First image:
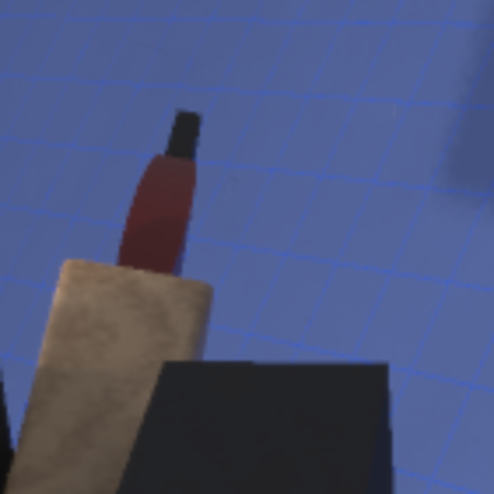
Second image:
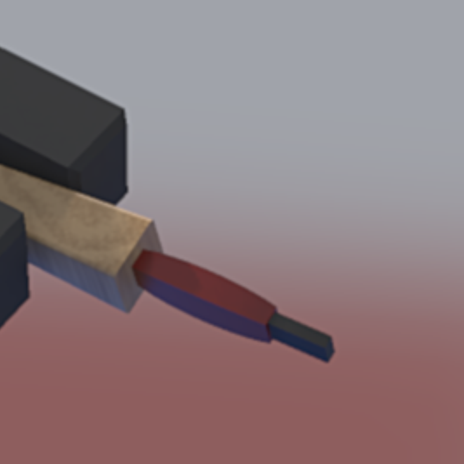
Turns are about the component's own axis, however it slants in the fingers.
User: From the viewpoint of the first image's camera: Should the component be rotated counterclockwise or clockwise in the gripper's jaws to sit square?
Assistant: Counterclockwise
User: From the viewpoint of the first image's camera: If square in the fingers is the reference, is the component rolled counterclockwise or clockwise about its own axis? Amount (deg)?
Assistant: 13.1° clockwise
